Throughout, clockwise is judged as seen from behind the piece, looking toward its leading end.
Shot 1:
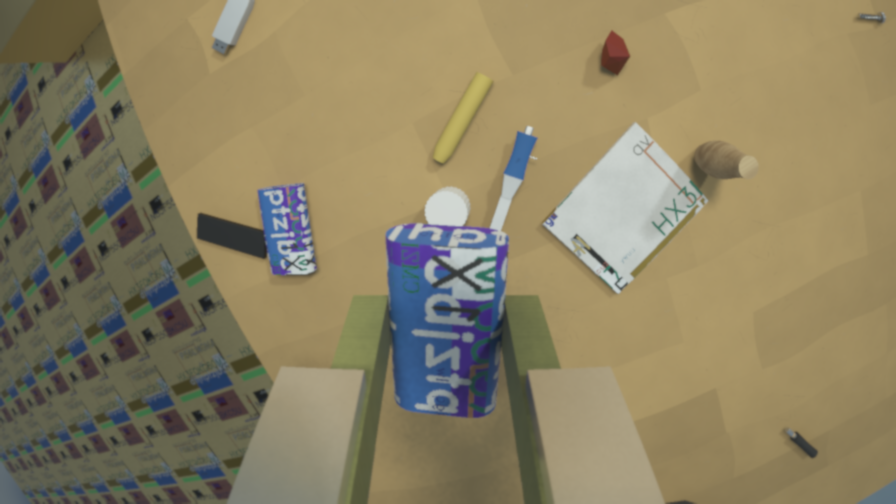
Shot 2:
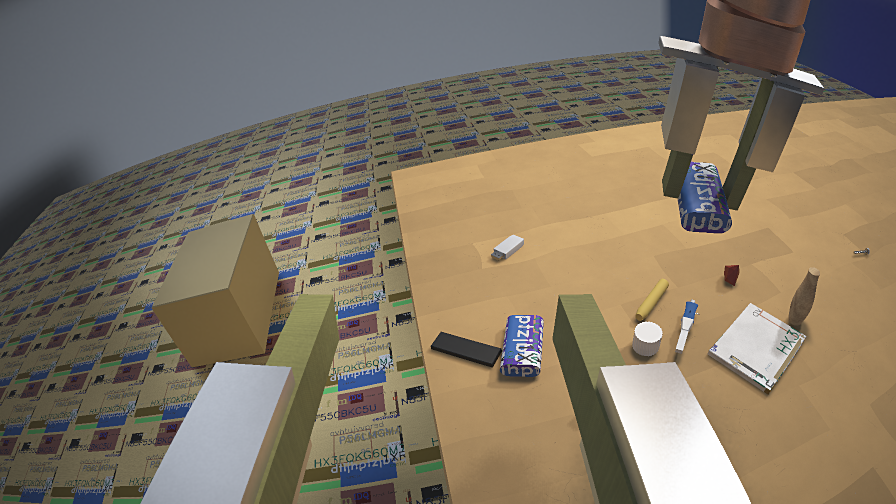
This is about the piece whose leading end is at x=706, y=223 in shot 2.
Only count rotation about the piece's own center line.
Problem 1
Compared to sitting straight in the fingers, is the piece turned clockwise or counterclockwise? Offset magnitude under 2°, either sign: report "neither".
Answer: Clockwise
